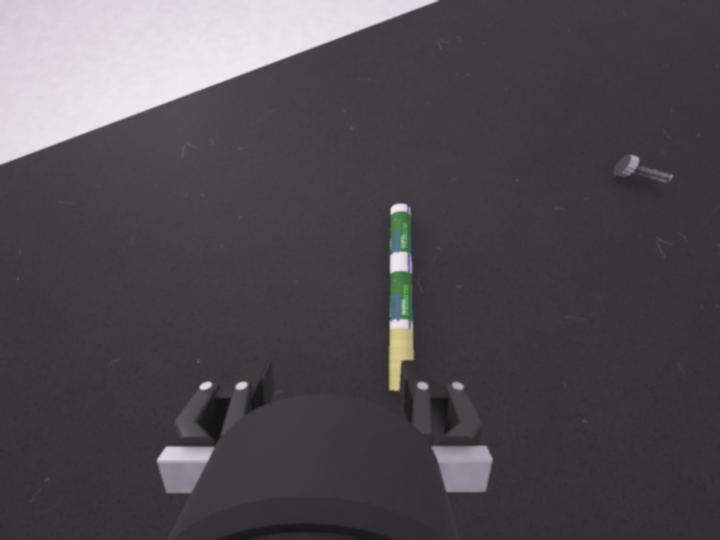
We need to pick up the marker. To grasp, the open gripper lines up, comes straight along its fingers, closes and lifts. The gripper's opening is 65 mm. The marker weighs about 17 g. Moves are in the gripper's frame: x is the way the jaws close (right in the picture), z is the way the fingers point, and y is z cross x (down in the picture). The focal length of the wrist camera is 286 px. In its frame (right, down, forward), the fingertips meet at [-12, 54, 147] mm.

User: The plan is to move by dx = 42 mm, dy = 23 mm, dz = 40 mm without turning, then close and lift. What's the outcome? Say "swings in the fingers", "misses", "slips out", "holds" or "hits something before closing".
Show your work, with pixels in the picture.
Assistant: Open fingertips: [355, 364] and [452, 364]
Their height above the table: 11 mm
Way in: clear.
The fingers overlap it by 14 mm from their tips.
Width at the pads: 15 mm
Once gripped, the pads press on it head-on.
Weight: about 17 g
Center of mass: [401, 289]
The pads can hold that.
Answer: holds

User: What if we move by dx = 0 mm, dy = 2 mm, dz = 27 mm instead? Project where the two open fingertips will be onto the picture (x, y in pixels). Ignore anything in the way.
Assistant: [285, 348] and [393, 349]

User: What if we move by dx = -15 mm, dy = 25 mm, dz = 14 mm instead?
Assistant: [258, 396] and [369, 396]

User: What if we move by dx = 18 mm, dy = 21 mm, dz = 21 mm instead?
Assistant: [315, 382] and [423, 382]

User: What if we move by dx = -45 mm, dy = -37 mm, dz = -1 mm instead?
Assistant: [168, 311] and [308, 311]

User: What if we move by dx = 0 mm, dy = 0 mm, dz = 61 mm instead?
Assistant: [297, 318] and [388, 318]
